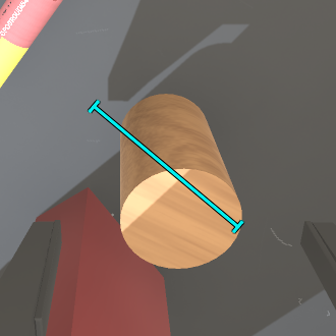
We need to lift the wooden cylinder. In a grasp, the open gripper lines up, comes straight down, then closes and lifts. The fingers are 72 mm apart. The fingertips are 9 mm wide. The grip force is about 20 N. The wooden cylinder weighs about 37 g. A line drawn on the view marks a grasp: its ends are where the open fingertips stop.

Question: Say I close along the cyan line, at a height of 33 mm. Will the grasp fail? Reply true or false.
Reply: false
